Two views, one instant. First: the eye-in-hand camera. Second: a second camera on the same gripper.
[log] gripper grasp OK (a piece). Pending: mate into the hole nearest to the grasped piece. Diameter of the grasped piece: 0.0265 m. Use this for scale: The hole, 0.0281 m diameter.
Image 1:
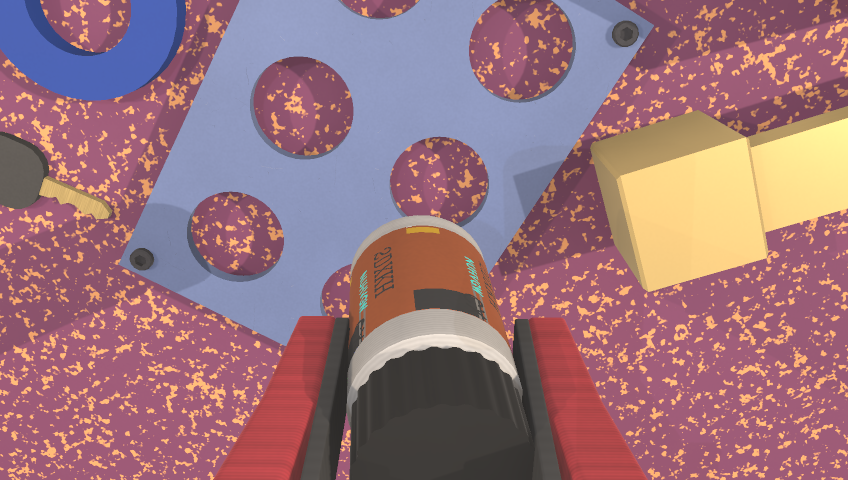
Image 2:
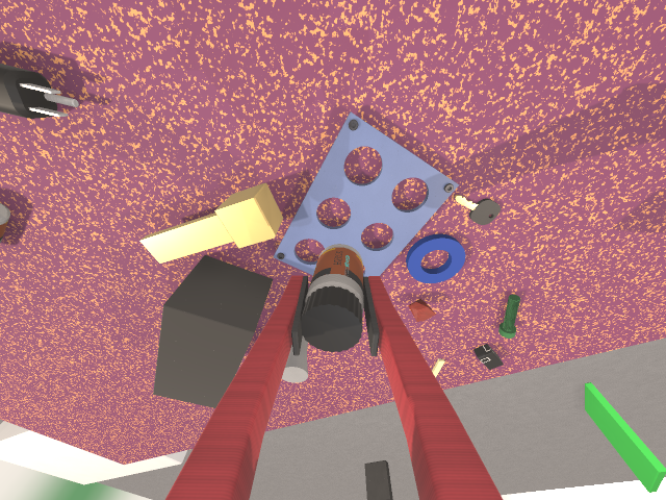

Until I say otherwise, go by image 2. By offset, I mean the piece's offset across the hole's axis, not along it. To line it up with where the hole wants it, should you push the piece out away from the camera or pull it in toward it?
Pull in

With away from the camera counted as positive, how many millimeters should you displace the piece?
-2.0 mm

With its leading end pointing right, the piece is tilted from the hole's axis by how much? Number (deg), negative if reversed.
5

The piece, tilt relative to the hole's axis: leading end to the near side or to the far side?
Far side
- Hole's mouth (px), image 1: (439,185)
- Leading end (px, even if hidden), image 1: (417,270)
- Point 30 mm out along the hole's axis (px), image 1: (441,222)
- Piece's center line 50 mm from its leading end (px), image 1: (441,454)
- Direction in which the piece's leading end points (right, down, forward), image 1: [-0.07, -0.47, 0.88]
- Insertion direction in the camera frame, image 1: [0.00, -0.36, 0.93]
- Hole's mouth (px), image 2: (333,214)
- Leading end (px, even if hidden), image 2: (340,262)
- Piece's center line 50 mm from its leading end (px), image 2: (331,322)
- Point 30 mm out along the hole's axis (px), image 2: (332,231)
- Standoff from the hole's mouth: 64.0 mm
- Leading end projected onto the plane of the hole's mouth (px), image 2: (340,216)
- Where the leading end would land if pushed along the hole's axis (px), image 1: (420,178)

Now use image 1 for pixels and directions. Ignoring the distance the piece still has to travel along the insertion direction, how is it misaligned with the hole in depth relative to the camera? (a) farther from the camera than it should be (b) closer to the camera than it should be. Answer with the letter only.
b

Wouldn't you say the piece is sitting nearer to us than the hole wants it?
Yes

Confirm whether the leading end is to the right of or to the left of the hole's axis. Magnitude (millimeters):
Left, 5.3 mm

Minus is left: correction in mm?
5.3 mm
